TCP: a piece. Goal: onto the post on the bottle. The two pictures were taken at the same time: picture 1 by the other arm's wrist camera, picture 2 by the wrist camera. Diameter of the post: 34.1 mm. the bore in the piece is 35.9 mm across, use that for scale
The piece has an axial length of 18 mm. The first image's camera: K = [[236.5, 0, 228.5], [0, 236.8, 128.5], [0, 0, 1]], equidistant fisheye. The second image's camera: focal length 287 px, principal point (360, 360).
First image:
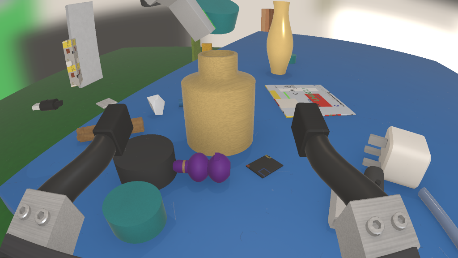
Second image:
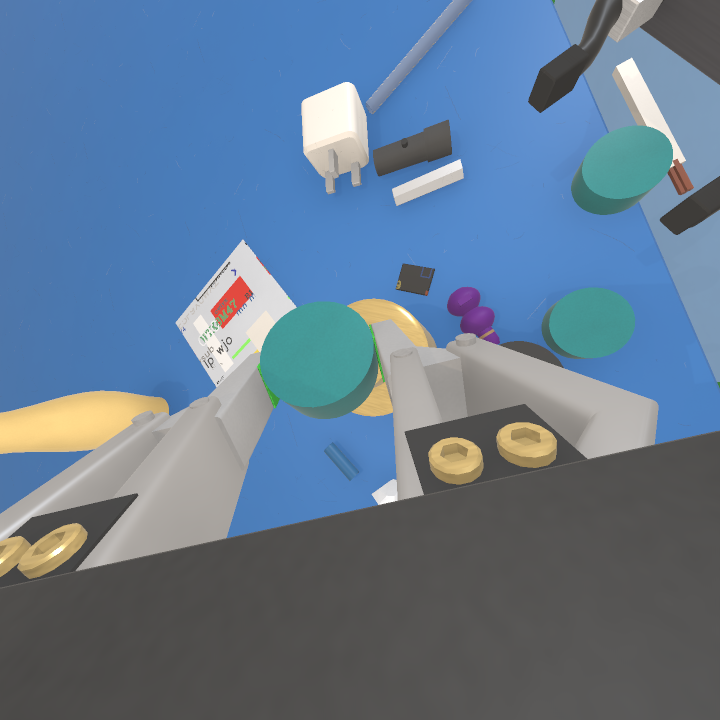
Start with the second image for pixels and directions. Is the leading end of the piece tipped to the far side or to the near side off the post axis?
far side

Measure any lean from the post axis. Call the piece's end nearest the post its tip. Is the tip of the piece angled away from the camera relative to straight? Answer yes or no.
yes

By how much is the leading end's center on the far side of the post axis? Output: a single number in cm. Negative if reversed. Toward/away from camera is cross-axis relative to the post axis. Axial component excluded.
0.06

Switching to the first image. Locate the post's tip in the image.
(217, 53)

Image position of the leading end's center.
(211, 23)

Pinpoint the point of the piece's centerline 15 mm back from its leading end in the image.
(214, 7)

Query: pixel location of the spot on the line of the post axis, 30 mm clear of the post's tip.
(216, 18)

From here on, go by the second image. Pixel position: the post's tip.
(353, 355)

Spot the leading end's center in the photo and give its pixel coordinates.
(328, 369)

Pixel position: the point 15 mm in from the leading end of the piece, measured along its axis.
(317, 353)

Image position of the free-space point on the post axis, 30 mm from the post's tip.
(325, 352)

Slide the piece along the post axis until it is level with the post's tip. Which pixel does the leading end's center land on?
(352, 369)

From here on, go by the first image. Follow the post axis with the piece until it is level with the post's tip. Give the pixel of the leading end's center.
(212, 52)

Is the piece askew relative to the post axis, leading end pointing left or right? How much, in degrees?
left, 10.4 degrees

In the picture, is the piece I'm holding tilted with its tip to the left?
Yes

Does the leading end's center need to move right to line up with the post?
yes

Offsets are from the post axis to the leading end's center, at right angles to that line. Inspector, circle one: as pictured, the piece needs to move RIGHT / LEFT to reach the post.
Right

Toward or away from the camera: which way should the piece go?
Toward the camera

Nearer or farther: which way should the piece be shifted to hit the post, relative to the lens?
Nearer
